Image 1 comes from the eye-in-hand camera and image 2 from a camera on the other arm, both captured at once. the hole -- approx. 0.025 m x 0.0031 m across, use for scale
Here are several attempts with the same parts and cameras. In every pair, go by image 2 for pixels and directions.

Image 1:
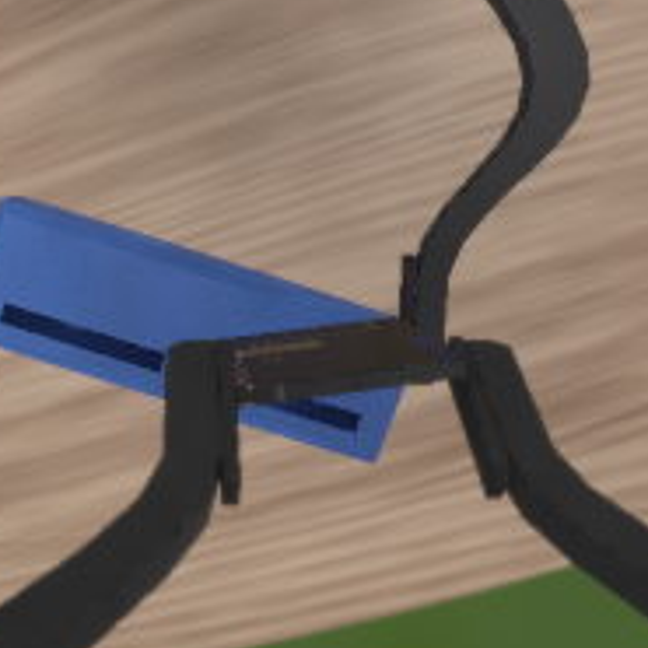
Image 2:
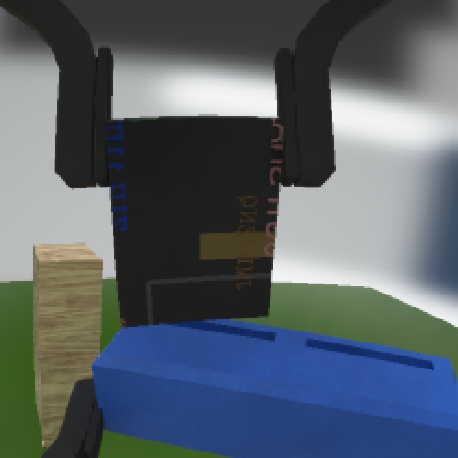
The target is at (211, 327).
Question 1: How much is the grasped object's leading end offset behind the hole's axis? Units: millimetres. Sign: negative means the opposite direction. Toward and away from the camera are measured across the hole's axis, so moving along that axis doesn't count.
-11
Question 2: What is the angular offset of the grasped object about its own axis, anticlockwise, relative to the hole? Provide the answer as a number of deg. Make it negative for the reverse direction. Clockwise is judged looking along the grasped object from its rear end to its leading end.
25.3
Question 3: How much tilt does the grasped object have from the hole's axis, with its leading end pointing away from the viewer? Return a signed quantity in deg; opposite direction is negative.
1.4
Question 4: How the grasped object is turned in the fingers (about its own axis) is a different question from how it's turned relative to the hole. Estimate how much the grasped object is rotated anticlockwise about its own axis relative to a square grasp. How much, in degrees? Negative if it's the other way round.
7.2
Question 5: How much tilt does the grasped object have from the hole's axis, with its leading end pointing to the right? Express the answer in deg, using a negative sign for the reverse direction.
0.1

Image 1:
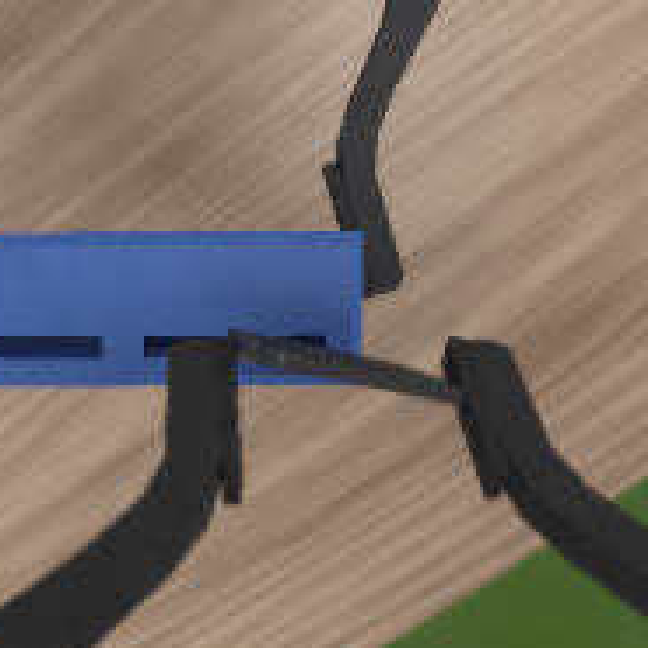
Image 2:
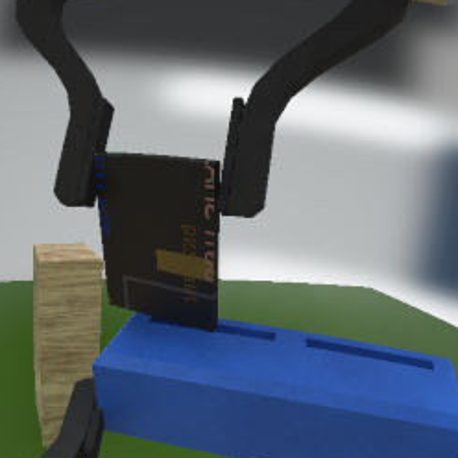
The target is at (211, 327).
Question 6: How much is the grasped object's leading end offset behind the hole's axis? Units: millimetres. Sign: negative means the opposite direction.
4
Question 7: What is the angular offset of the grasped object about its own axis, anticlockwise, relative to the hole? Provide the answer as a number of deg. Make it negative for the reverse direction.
-12.0
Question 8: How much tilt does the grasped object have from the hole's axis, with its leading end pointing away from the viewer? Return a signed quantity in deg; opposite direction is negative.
3.1
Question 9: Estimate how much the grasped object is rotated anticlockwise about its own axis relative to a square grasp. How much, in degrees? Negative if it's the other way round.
-12.0
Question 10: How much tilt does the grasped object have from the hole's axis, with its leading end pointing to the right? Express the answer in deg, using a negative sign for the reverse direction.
0.8

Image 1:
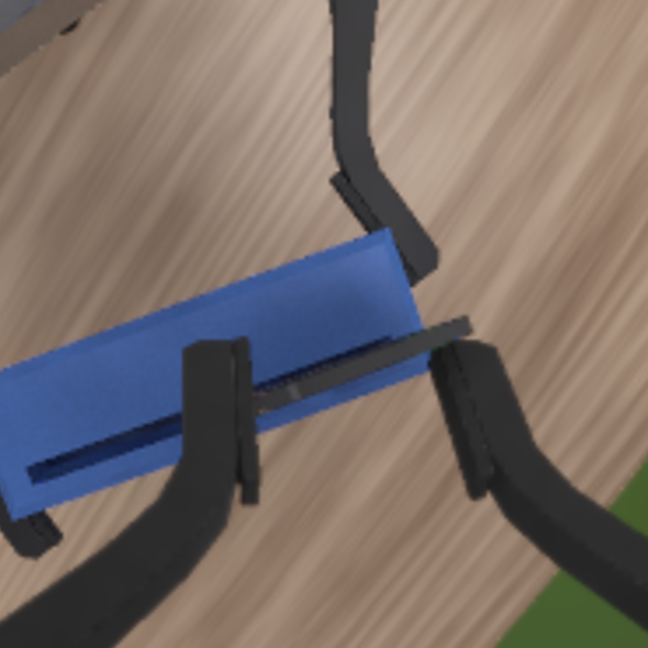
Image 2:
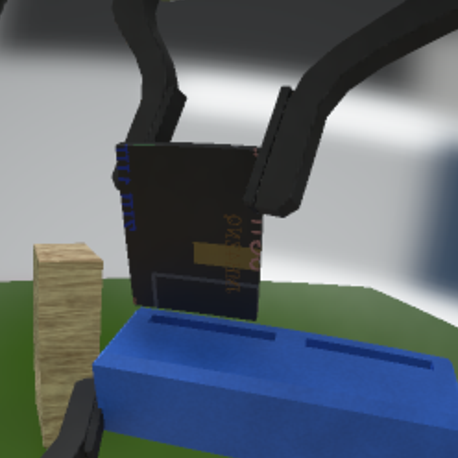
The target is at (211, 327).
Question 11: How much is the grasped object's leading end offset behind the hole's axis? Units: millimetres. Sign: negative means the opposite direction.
1
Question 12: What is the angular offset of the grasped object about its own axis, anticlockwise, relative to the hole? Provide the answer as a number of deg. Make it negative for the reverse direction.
0.6
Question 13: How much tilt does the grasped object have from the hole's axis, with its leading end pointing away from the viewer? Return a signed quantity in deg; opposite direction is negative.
6.8
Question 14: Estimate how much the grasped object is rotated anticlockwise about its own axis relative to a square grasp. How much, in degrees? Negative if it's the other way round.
20.3
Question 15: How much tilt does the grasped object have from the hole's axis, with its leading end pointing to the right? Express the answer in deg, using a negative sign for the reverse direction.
1.8
